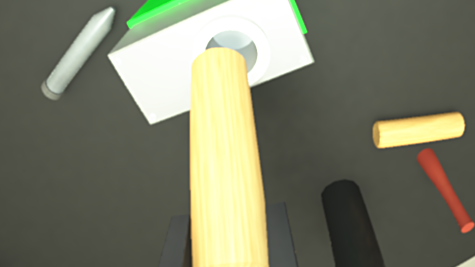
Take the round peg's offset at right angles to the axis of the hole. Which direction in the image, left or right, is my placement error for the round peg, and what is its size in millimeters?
Left, 6.2 mm
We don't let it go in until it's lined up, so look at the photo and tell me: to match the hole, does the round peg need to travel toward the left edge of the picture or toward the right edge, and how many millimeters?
Toward the right edge, 6.2 mm
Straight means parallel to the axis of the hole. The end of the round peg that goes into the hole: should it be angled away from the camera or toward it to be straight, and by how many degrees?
Away from the camera, 20°
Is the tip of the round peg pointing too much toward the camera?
Yes
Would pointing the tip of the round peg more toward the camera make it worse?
Yes
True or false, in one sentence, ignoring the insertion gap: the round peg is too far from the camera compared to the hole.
True, it is too far from the camera.
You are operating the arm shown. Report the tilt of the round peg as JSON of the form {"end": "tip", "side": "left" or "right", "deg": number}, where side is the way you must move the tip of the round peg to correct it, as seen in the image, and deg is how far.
{"end": "tip", "side": "right", "deg": 8}
